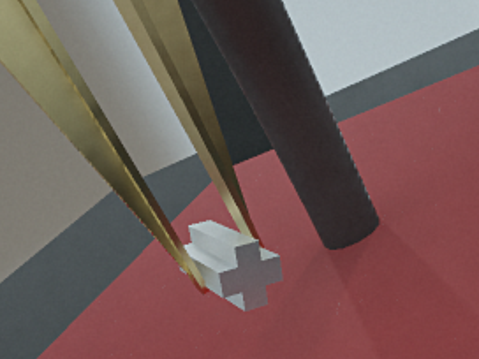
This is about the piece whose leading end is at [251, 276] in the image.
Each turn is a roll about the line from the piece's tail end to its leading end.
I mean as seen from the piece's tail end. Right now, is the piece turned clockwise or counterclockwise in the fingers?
Counterclockwise
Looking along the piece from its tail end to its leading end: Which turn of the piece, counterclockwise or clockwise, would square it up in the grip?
Clockwise
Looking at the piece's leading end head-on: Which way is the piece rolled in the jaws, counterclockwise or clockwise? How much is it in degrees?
19.7 degrees clockwise
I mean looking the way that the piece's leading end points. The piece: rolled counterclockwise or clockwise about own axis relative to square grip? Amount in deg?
19.7 degrees counterclockwise
